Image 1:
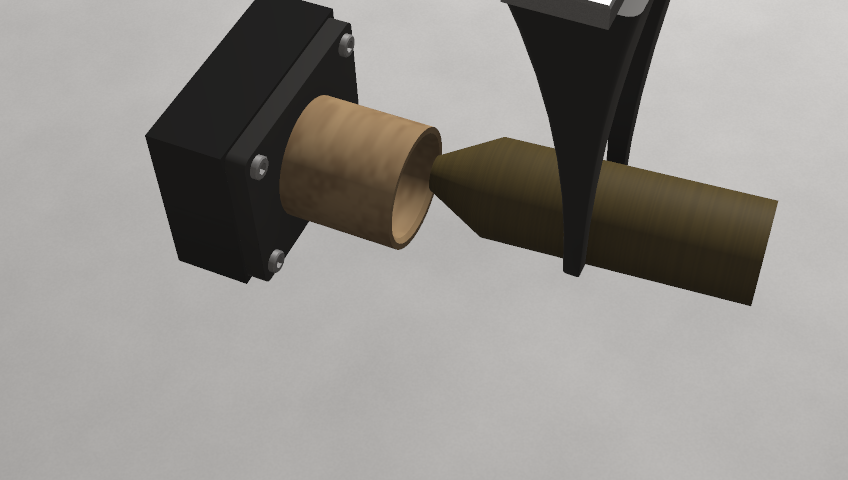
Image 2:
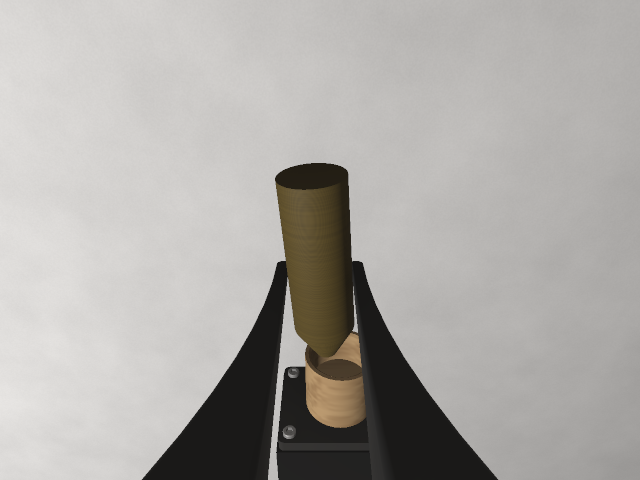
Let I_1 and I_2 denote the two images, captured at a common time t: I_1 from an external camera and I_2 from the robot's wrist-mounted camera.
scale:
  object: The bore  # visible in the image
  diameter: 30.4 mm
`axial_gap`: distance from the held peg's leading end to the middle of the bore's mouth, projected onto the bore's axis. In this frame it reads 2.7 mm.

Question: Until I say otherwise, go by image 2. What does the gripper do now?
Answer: Tilt the held peg's back end 4 deg right, pivoting on its tip. Shift the held peg 7.1 mm right and 0.9 mm away from the camera. Then push it straight in.
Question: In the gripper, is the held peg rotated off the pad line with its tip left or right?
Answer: right
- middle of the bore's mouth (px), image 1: x=416, y=188
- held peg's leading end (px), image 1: x=435, y=173
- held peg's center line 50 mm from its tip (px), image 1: x=603, y=214
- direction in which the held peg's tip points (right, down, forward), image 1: [-0.94, -0.24, 0.24]
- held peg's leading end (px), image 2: x=326, y=350
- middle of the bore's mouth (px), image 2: x=340, y=353
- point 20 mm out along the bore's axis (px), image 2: x=341, y=323
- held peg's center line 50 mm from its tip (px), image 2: x=319, y=268
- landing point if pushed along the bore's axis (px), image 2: x=326, y=353
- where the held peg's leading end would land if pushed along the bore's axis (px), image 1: x=426, y=170
